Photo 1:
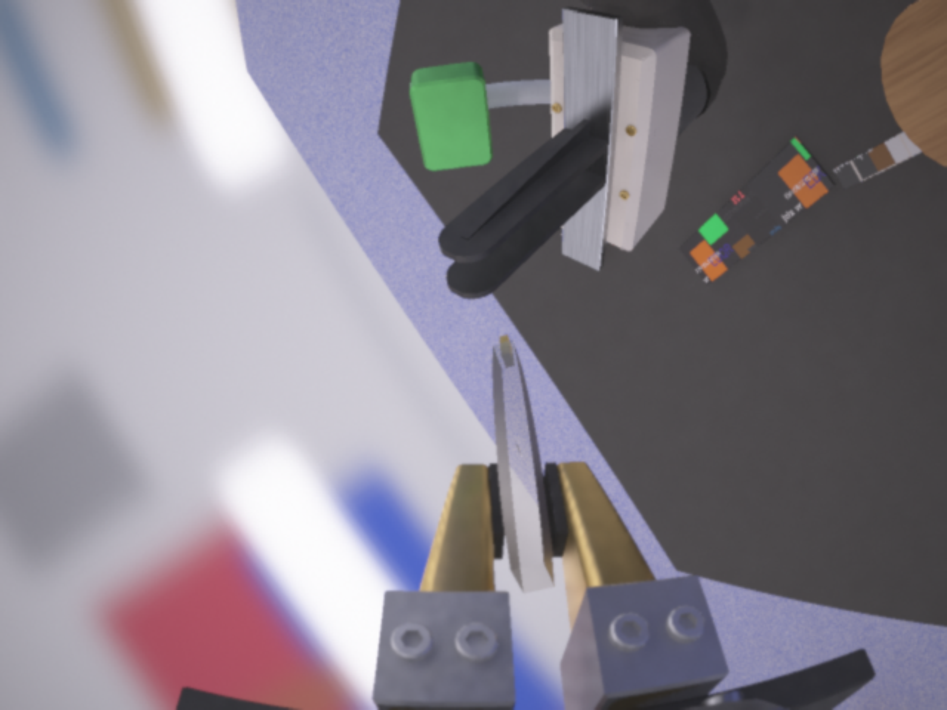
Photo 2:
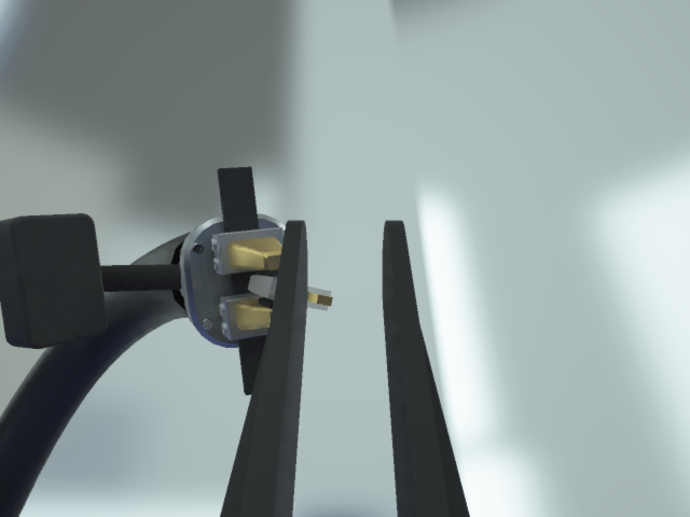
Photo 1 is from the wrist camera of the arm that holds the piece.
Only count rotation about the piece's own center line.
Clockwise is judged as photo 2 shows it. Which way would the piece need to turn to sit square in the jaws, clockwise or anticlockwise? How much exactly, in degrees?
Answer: 20 degrees anticlockwise

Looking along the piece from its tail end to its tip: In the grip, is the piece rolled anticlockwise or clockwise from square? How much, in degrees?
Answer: 20 degrees anticlockwise
